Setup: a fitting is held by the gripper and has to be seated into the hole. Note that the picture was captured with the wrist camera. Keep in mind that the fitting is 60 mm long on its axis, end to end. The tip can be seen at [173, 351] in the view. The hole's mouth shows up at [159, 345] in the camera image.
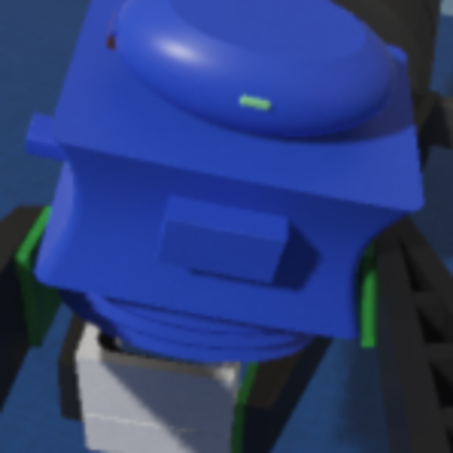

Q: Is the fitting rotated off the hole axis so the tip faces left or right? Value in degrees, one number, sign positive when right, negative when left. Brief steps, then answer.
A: Tip at [173, 351]
50 mm back along its center line: [247, 87]
If it were straight, that would be at [174, 54]
The difference has a component of 71.4 px right
At about 9.06 px/mm, that's 71.4 / 9.06 = 7.9 mm
Its tail end leans asin(7.9 / 50) = 9° that way, so its tip points left
=> -9
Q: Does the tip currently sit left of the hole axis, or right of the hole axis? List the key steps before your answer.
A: Tip at [173, 351], hole at [159, 345]
Gap along the axis ≈ 2.7 mm
Pushed straight in, it lands at [173, 363]
Its miss has a component of 13.7 px right
Scale that way ≈ 6.86 px/mm
Offset = 13.7 / 6.86 = 2.0 mm
=> Right
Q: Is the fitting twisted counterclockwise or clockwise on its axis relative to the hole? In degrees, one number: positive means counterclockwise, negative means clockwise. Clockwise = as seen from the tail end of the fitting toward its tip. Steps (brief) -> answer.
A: Across its tip, its midline runs from [118, 340] to [228, 360]
Matched to the hole, that would run from [119, 336] to [227, 364]
So it's rolled about 5° counterclockwise
=> 5
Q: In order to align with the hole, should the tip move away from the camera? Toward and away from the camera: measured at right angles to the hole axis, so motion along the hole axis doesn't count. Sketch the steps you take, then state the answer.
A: Tip at [173, 351], hole at [159, 345]
Gap along the axis ≈ 2.7 mm
Pushed straight in, it lands at [173, 363]
Its miss has a component of 18.1 px towards the camera
Scale that way ≈ 5.13 px/mm
Offset = 18.1 / 5.13 = 3.5 mm
=> Yes
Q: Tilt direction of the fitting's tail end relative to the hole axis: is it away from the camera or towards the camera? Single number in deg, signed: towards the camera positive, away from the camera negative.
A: 6
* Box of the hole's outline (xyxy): [96, 324, 223, 366]
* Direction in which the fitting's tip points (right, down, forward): [-0.26, 0.80, 0.53]
